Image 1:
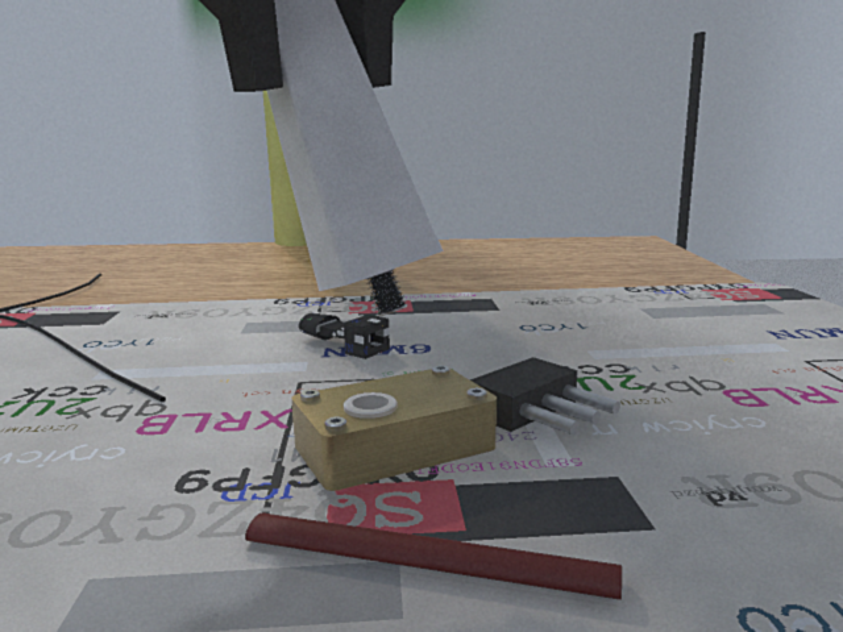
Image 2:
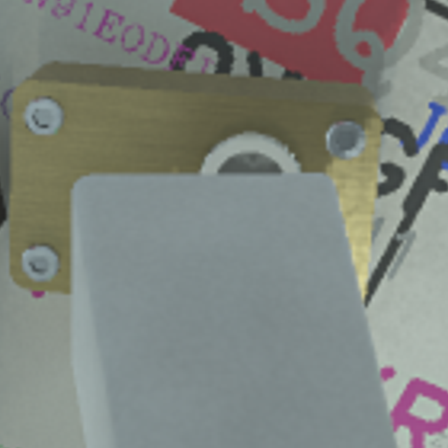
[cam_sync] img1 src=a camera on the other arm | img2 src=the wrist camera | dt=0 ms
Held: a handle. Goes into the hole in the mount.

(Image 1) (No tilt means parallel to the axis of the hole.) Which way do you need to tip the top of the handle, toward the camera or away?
toward

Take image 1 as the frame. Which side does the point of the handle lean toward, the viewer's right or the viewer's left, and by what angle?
The viewer's right, 17°

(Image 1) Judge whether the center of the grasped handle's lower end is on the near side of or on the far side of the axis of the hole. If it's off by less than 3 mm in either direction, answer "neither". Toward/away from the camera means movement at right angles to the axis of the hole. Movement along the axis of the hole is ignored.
neither
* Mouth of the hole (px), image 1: (370, 402)
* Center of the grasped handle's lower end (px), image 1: (392, 311)
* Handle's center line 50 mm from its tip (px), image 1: (337, 149)
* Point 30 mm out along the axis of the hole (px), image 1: (366, 308)
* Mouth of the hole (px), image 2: (250, 186)
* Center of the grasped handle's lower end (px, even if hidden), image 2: (188, 225)
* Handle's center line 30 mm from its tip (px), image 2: (217, 375)
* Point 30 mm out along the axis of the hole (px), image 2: (241, 250)
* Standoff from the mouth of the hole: 28.8 mm
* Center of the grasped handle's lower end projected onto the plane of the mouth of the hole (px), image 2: (204, 167)
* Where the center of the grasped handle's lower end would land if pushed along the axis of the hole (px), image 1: (395, 400)
